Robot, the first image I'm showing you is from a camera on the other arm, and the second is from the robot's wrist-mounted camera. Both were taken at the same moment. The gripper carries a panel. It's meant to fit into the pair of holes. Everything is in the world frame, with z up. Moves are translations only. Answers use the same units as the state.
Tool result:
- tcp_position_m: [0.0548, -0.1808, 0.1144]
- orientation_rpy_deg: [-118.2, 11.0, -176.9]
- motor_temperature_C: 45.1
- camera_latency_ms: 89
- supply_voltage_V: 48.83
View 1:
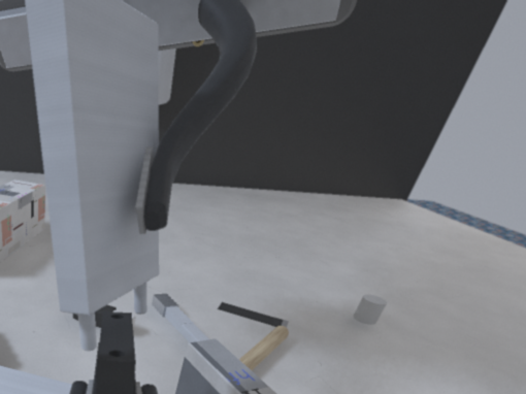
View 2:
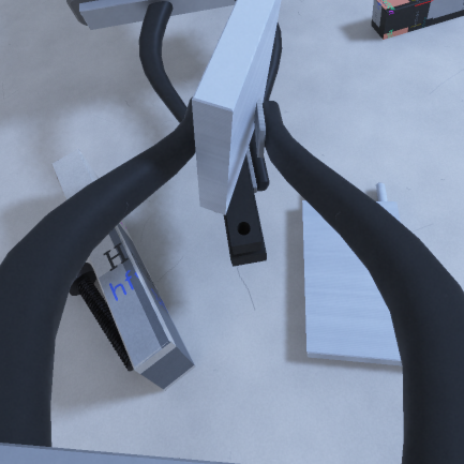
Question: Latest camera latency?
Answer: 89 ms

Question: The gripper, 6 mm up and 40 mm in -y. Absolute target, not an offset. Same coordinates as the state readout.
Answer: [0.0548, -0.2208, 0.1204]
